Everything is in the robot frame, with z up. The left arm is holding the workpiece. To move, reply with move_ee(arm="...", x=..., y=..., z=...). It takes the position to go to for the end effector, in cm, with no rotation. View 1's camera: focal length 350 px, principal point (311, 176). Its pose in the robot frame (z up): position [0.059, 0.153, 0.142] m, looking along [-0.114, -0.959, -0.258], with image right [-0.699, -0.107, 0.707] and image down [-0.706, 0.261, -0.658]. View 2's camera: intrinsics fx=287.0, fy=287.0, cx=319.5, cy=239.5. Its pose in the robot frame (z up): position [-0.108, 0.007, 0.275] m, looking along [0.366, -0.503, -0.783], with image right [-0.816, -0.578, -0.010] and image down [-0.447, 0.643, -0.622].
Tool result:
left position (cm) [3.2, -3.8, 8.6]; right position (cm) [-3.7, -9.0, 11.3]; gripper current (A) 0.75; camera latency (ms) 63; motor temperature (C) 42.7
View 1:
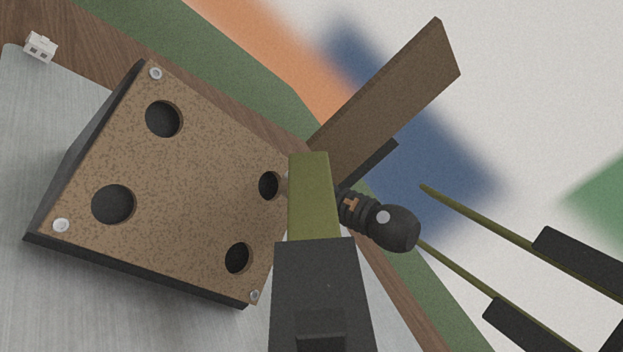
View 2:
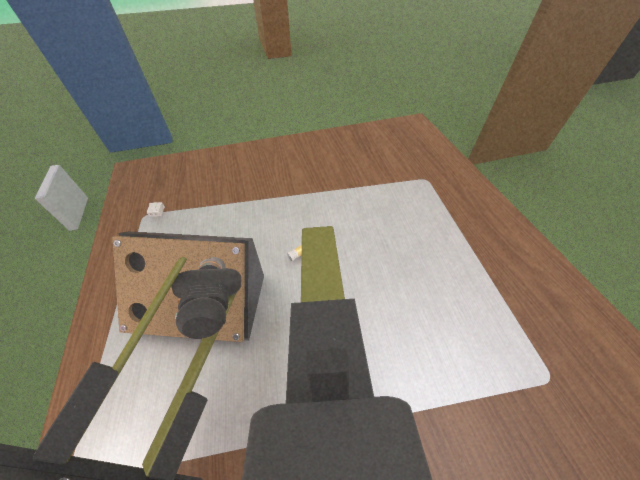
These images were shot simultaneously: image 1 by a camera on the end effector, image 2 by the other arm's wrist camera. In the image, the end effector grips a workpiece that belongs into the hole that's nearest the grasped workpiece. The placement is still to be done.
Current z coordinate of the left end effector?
8.6
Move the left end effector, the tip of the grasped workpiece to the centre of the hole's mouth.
move_ee(arm="left", x=3.8, y=-4.4, z=7.4)
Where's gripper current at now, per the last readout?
0.75 A
